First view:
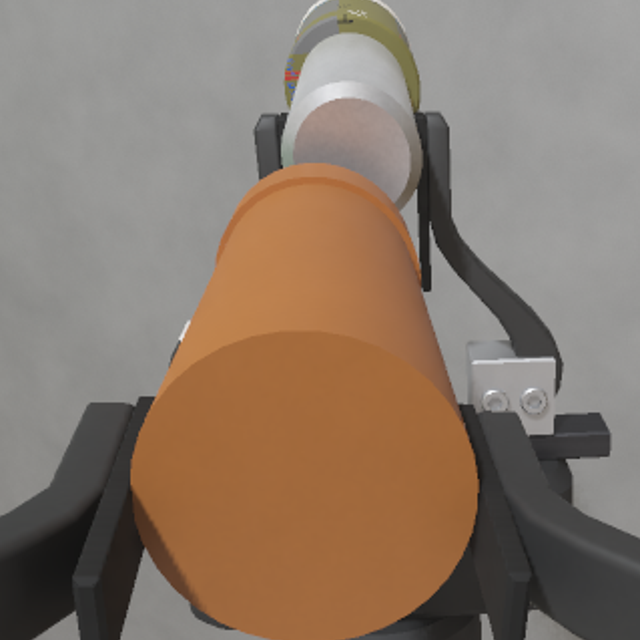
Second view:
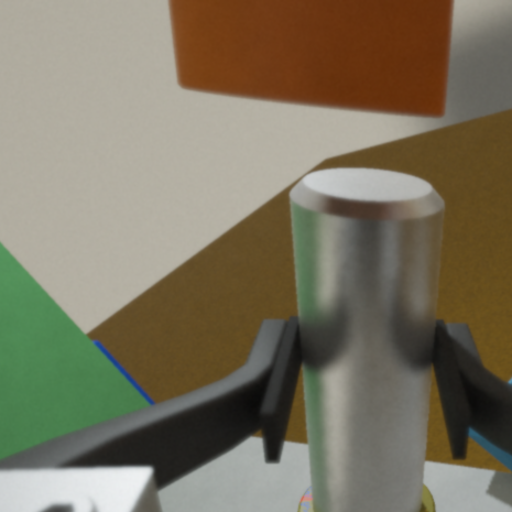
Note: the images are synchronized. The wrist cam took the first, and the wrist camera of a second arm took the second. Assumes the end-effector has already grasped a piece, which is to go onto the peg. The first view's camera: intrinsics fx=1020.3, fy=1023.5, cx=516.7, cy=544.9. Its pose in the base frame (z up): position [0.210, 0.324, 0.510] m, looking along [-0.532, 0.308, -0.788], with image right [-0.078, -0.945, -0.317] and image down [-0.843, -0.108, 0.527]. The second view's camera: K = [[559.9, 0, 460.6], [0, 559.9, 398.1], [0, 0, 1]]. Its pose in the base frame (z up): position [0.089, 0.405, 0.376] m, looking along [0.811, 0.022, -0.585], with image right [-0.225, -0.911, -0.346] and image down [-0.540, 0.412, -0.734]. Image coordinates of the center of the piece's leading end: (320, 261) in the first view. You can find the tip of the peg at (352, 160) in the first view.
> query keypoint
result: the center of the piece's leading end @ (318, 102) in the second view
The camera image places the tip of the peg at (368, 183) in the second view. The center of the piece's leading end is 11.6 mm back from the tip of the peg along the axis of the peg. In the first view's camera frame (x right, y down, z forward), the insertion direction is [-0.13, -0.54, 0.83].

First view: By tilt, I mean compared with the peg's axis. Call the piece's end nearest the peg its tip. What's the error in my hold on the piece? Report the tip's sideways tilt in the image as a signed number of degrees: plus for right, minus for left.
-1.6°

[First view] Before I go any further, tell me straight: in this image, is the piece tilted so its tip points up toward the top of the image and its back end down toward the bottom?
No

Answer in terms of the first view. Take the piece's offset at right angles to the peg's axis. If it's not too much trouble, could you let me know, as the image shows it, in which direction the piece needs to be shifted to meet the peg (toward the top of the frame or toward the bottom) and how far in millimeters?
Toward the top of the frame, 12.6 mm

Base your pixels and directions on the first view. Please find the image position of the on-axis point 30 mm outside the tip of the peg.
(351, 210)

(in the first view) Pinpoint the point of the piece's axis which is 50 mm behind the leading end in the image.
(316, 353)

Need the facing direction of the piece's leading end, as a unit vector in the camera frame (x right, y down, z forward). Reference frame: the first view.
[-0.16, -0.45, 0.88]

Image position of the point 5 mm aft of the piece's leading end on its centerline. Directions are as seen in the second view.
(318, 52)

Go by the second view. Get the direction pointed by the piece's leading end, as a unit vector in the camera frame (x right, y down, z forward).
[-0.11, 0.88, 0.47]

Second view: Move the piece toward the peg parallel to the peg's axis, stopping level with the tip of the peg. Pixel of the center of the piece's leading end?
(322, 204)

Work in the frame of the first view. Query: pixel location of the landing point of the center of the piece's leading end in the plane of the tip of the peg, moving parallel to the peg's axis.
(322, 239)

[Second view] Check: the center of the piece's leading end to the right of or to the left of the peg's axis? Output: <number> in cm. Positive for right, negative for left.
-0.62

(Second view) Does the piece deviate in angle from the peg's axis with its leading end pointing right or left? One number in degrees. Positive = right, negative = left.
-1.7
